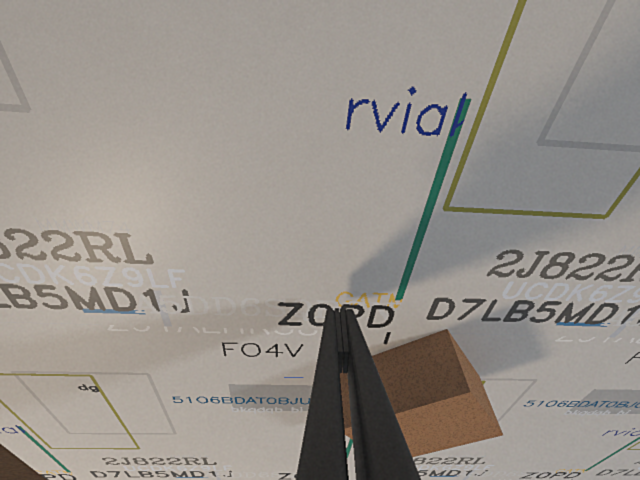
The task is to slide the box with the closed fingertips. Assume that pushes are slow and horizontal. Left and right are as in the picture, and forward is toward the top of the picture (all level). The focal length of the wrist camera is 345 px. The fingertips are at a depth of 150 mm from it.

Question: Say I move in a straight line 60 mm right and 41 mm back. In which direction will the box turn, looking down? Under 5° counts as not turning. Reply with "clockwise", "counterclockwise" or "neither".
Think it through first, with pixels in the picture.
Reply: The push goes from (339, 318) to (453, 366).
In the picture, it goes mostly right.
The center of mass is at (415, 400). Projected to the push's height, it's at (413, 391).
The push's line passes above the center of mass.
Pushing right, above the center of mass, turns it clockwise.
Answer: clockwise

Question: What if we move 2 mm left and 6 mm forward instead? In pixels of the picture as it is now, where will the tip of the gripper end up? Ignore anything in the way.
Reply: (334, 309)
